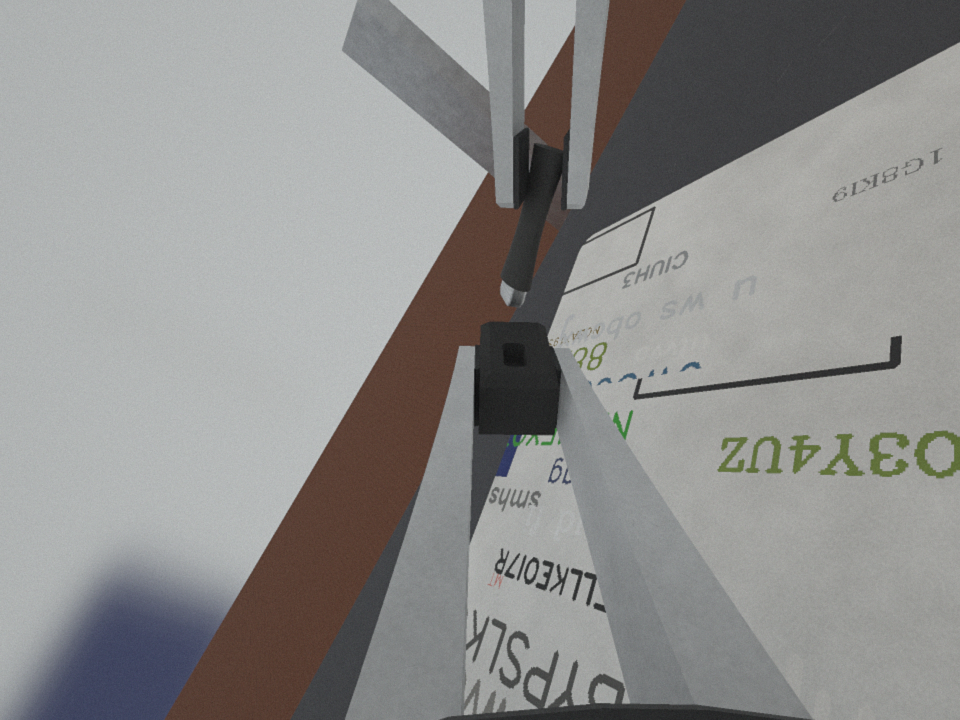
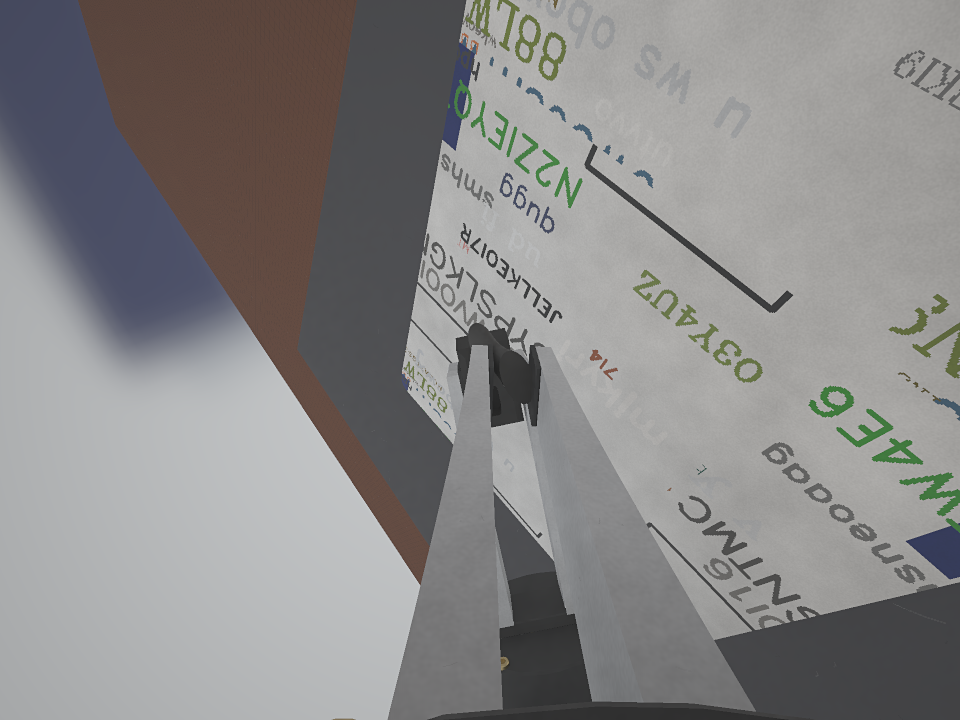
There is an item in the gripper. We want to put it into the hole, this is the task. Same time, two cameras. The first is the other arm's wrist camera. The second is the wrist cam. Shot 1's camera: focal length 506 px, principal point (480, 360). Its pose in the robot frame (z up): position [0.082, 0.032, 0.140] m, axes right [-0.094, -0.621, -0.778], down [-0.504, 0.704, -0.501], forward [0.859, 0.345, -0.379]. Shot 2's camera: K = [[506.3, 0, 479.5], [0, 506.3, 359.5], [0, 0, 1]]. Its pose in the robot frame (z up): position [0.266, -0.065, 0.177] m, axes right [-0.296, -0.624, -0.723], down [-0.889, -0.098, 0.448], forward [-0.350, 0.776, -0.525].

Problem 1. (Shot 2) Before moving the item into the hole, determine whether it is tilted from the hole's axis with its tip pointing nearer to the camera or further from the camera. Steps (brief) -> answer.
Tip at (478, 340)
30 mm back along its center line: (504, 365)
If it were straight, that would be at (484, 375)
The difference has a component of 4.8 px nearer to the camera
At about 3.38 px/mm, that's 4.8 / 3.38 = 1.4 mm
Its rear end leans asin(1.4 / 30) = 3° that way, so its tip points further from the camera
So: Further
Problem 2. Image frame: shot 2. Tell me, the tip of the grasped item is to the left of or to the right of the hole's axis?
Left
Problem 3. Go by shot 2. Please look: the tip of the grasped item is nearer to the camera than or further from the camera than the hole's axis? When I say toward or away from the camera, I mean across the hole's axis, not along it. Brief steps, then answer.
Shot 2: tip at (478, 340), hole at (492, 401)
Shot 1: tip at (510, 300), hole at (514, 354)
Let g be the gap along the axis, d the offset away from shot 2's camera, and s the offset to the right in shot 2
s ≈ -1.1 mm
In shot 2 it looks -20.4 mm out along the axis: 0.43 g + 0.9 d + 0.01 s = -20.4
In shot 1 it looks 15.2 mm out along the axis: 0.87 g - 0.49 d + 0.02 s = 15.2
Solving: g = 3.7 mm, d = -24.4 mm
So: Nearer
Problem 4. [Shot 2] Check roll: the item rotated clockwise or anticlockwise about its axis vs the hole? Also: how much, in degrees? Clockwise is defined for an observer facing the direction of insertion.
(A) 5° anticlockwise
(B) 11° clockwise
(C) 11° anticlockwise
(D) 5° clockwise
C
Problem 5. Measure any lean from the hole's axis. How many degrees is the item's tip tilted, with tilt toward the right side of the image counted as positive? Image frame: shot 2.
-12°
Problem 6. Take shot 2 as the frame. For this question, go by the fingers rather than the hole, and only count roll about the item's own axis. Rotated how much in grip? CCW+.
+25°
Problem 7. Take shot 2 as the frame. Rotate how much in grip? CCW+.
-25°
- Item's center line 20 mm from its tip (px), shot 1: (528, 231)
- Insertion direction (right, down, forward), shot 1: [-0.02, 0.86, 0.50]
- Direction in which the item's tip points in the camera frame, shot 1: [-0.22, 0.86, 0.46]
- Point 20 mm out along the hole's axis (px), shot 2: (497, 428)
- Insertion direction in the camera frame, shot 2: [-0.05, -0.35, 0.94]
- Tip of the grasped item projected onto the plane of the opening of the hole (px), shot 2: (477, 337)
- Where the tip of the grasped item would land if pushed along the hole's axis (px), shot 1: (509, 312)
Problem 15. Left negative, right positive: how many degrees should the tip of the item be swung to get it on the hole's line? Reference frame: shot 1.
12°
